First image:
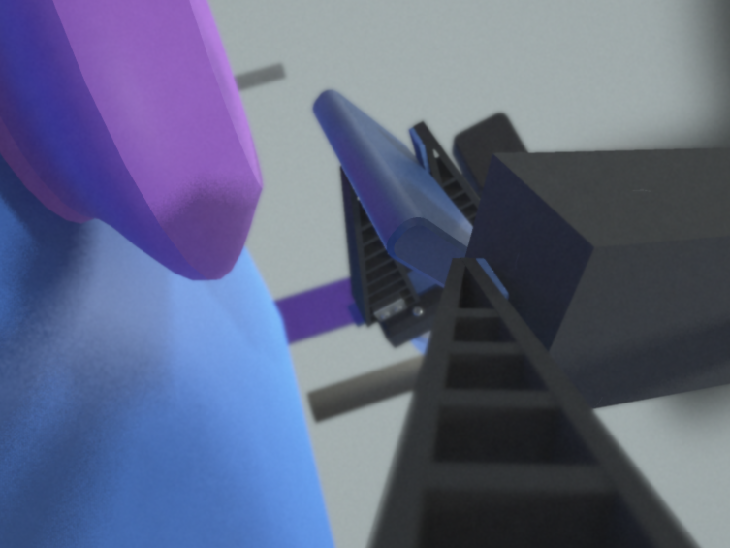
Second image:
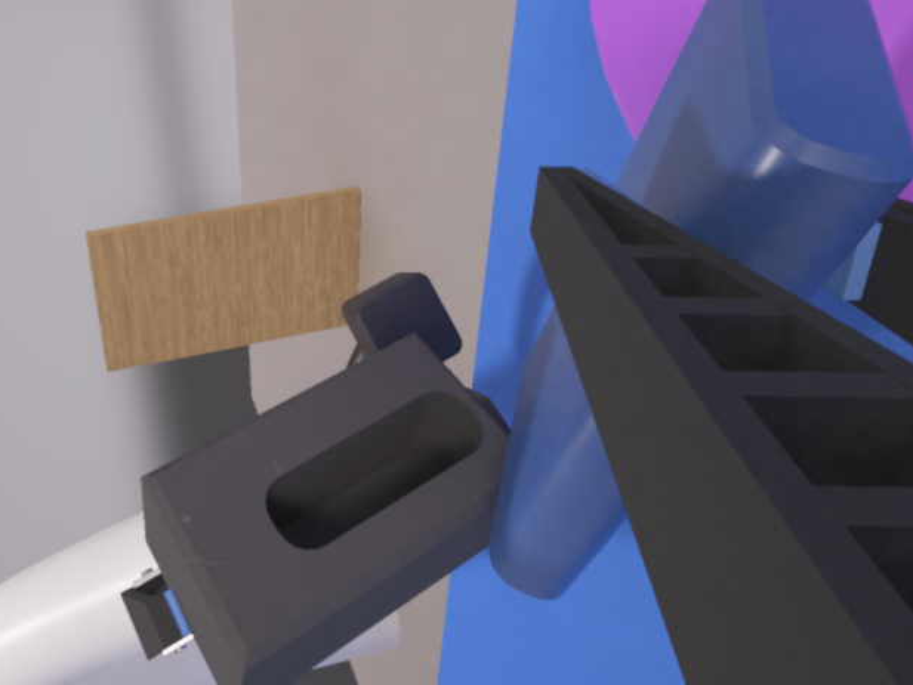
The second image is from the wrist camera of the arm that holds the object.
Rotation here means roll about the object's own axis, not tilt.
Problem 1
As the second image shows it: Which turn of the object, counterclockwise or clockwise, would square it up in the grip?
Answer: Counterclockwise
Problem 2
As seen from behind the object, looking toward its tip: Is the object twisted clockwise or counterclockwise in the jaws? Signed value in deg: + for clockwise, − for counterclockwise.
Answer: 25
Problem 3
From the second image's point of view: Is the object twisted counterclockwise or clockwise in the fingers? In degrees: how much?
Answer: Clockwise, 25°
